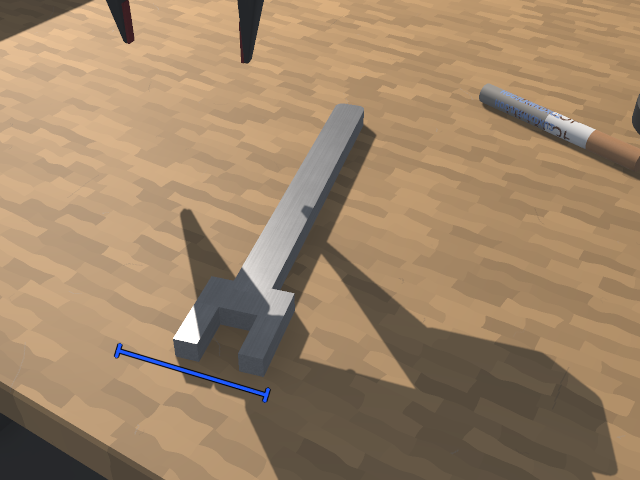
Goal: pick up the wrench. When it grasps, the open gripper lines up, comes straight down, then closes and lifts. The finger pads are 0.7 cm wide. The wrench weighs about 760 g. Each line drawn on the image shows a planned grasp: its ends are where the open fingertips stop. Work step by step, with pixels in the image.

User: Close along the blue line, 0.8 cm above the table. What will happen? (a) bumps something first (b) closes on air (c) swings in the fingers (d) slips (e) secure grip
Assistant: Open fingertips: (118, 350) and (266, 395)
Way in: clear.
Between the pads: nothing. They close 1.0 cm to the side of it.
Answer: b
